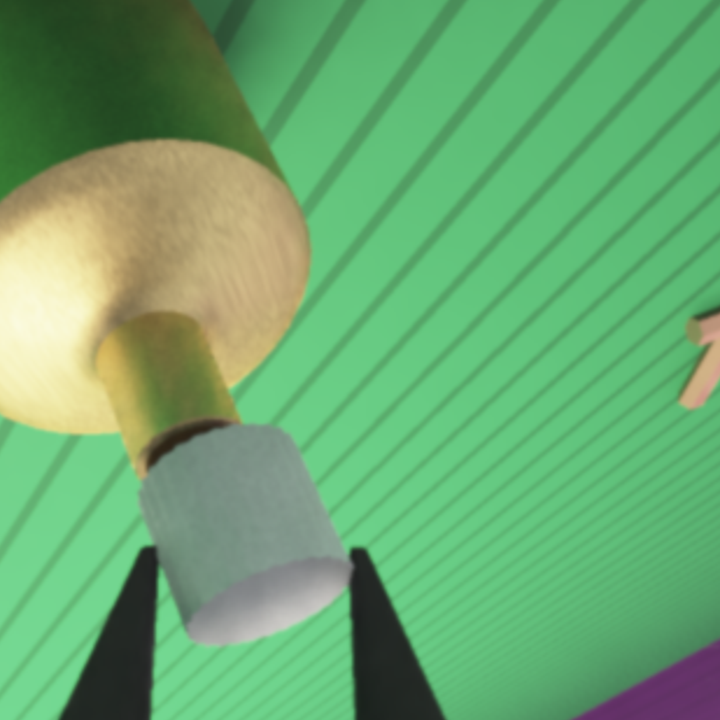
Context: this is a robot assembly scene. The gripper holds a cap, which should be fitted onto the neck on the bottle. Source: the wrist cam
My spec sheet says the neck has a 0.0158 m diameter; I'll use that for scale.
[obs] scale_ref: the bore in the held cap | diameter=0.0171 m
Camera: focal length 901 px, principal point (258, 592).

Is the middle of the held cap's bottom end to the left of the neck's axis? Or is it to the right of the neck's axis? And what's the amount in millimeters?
right, 2.2 mm

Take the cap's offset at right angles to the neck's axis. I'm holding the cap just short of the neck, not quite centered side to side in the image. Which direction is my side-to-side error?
Rightward.

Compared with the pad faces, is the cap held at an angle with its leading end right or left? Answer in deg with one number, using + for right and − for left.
-21

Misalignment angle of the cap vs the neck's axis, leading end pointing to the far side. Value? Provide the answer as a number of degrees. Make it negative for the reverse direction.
-1
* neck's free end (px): (192, 456)
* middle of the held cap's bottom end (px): (217, 476)
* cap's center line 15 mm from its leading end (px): (258, 574)
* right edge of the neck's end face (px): (247, 434)
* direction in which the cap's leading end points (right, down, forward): [-0.35, -0.86, 0.36]
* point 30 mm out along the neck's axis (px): (270, 656)
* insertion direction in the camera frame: [-0.34, -0.86, 0.39]
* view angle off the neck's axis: 58 degrees
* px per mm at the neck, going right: 7.5
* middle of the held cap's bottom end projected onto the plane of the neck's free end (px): (207, 450)
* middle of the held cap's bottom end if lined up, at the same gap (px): (202, 482)
